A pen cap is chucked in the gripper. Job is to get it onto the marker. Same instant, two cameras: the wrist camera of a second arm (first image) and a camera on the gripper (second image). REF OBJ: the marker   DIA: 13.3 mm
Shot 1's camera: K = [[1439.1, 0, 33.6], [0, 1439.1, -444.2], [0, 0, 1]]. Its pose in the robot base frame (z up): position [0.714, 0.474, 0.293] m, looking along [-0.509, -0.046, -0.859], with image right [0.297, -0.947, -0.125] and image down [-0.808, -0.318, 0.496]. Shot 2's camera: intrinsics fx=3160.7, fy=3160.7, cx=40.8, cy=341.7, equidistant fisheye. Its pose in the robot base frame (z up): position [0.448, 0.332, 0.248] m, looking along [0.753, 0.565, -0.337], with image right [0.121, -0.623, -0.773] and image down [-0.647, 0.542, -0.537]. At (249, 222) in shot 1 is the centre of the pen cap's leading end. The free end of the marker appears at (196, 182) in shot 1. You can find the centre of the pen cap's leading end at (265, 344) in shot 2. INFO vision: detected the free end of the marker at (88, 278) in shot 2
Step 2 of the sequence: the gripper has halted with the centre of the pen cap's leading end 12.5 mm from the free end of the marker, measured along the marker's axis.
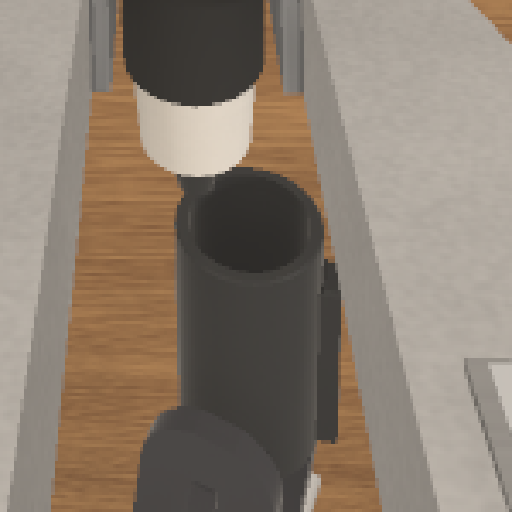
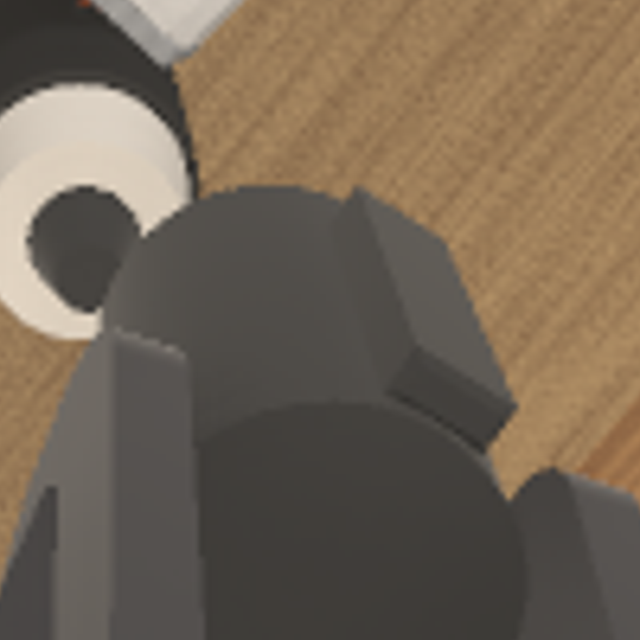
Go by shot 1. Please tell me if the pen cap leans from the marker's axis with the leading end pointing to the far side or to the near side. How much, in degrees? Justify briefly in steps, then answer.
Leading end at (249, 222)
30 mm back along its center line: (248, 403)
If it were straight, that would be at (249, 400)
The difference has a component of 2.9 px to the near side
At about 7.35 px/mm, that's 2.9 / 7.35 = 0.4 mm
Its tail end leans asin(0.4 / 30) = 1° that way, so its leading end points to the far side
Answer: 1° to the far side

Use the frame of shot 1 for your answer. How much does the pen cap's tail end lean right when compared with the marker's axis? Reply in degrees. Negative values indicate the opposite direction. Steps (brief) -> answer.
Leading end at (249, 222)
30 mm back along its center line: (248, 403)
If it were straight, that would be at (249, 400)
The difference has a component of 1.3 px left
At about 8.07 px/mm, that's 1.3 / 8.07 = 0.2 mm
Its tail end leans asin(0.2 / 30) = 0° that way
Answer: 0

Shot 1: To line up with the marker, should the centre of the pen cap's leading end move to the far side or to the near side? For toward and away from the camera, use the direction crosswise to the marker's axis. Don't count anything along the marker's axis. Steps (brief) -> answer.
Shot 1: leading end at (249, 222), marker at (196, 182)
Shot 2: leading end at (265, 344), marker at (88, 278)
Let g be the gap along the axis, d the offset away from shot 1's camera, and s the offset to the right in shot 1
s ≈ 5.9 mm
In shot 1 it looks 4.2 mm out along the axis: 0.7 g - 0.72 d + 0.02 s = 4.2
In shot 2 it looks 4.4 mm out along the axis: 0.31 g + 0.69 d - 0.65 s = 4.4
Solving: g = 12.4 mm, d = 6.4 mm
Answer: near side

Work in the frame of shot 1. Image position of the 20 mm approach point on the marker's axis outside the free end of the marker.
(199, 312)

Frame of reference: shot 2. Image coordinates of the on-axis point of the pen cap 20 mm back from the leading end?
(298, 486)

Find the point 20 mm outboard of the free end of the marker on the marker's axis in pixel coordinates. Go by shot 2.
(103, 404)

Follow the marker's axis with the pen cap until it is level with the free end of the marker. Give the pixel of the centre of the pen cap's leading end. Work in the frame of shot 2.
(245, 270)

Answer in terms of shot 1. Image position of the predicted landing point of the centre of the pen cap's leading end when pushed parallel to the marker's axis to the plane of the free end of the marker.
(248, 140)
